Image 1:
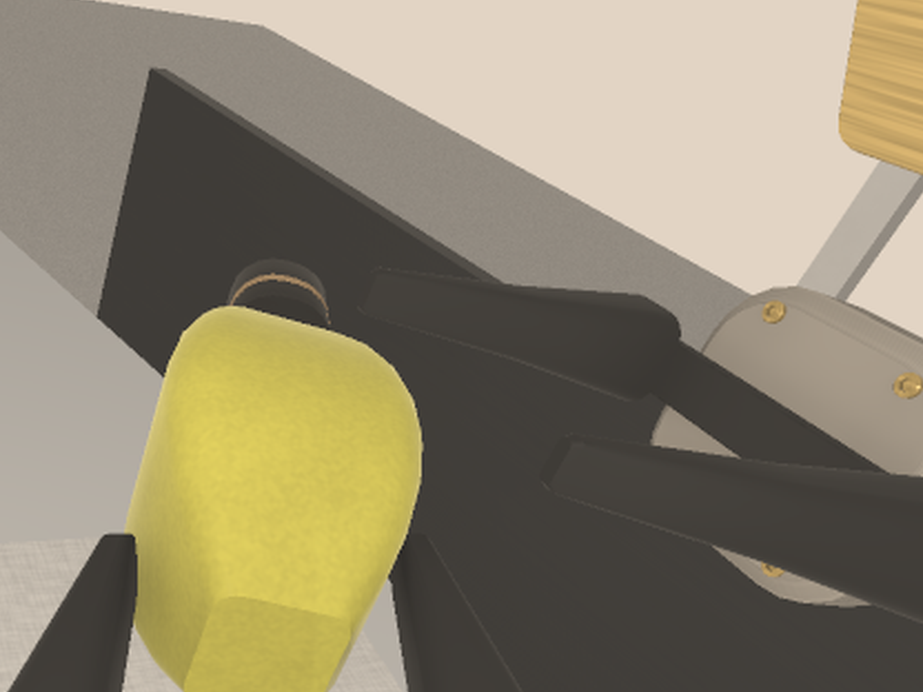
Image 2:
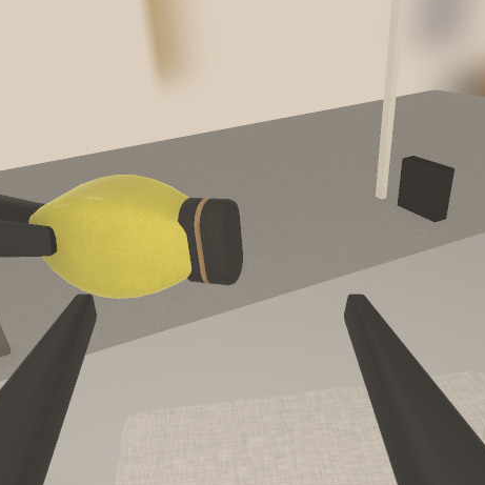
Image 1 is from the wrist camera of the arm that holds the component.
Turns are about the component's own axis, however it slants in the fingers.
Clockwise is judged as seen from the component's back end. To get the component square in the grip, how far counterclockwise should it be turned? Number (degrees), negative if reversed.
17
